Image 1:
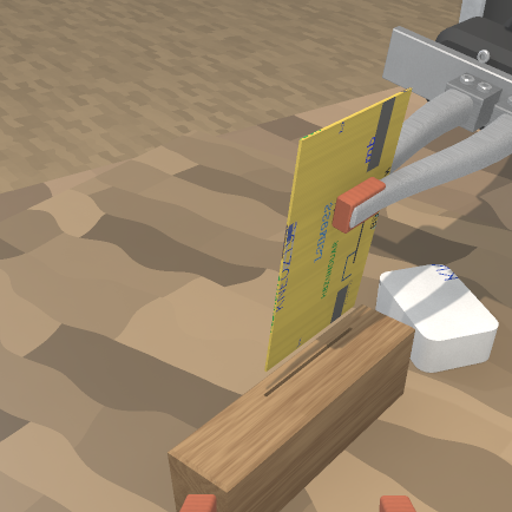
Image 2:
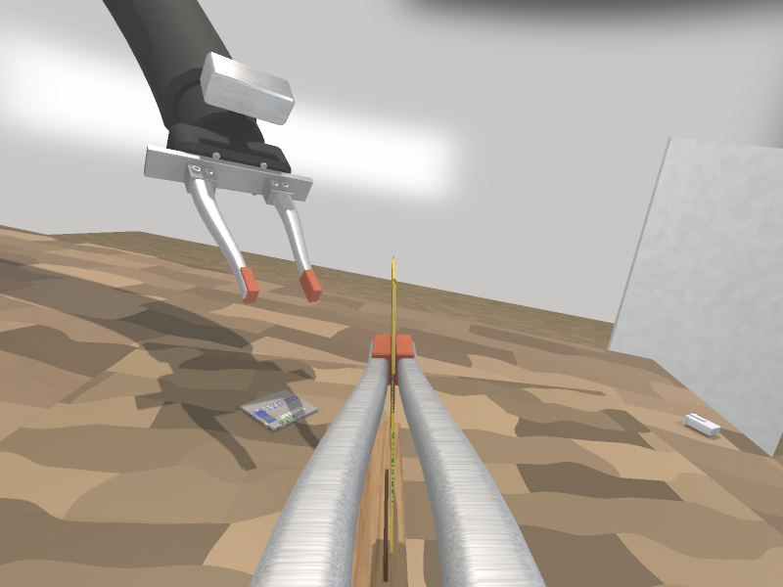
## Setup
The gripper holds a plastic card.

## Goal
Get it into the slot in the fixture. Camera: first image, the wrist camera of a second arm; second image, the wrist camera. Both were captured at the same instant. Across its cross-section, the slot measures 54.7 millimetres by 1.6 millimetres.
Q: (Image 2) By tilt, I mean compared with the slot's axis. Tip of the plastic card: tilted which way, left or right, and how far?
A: 8.1° to the right
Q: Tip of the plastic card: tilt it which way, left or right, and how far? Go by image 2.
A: 8.1° to the left
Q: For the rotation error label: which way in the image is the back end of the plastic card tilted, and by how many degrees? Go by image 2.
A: Left, 8.1°
